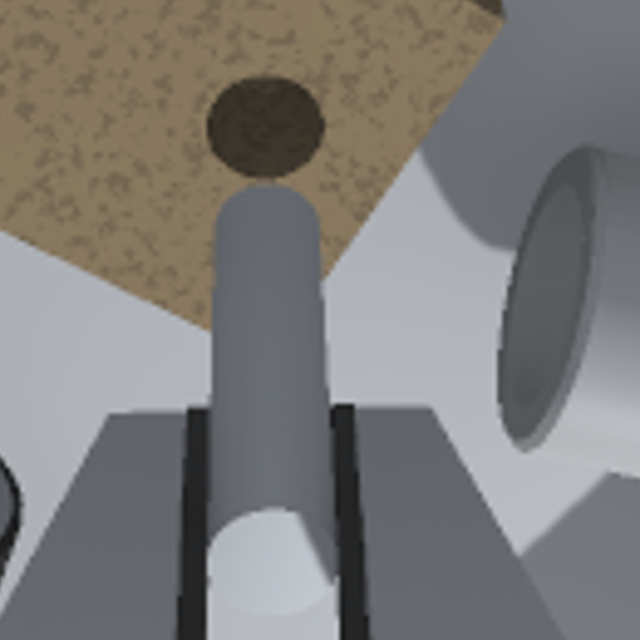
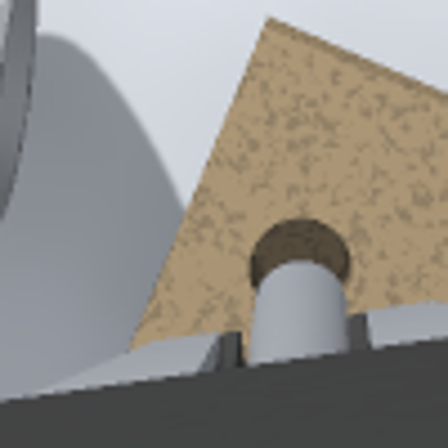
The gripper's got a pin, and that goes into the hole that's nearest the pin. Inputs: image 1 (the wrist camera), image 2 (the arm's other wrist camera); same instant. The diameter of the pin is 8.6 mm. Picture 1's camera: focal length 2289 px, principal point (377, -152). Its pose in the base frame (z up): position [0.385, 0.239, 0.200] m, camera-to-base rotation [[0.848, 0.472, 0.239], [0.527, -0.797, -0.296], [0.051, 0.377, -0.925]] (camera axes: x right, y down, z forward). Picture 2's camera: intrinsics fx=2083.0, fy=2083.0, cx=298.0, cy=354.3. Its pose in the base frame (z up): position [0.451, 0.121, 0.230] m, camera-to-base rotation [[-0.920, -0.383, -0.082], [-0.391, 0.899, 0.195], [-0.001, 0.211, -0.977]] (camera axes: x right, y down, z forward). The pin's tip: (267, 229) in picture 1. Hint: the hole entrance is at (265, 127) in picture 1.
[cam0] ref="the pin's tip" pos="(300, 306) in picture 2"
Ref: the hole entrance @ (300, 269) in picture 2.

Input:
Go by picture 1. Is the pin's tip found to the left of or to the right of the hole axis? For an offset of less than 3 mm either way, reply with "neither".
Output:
neither
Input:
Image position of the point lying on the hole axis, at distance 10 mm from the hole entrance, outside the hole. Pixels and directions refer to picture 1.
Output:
(266, 185)
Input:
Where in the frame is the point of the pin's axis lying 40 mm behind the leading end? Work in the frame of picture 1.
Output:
(272, 554)
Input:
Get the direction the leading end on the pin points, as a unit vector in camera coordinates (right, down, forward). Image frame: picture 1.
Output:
[-0.05, -0.38, 0.92]
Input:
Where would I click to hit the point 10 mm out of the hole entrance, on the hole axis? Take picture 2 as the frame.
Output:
(300, 286)
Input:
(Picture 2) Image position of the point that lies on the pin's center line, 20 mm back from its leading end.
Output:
(300, 351)
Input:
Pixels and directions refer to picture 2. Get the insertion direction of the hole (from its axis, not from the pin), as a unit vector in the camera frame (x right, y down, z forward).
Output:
[0.00, -0.21, 0.98]
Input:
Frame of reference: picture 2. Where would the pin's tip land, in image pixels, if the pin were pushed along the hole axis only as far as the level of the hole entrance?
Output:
(300, 273)
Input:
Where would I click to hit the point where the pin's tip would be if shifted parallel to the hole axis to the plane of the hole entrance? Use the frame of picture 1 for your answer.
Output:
(265, 122)
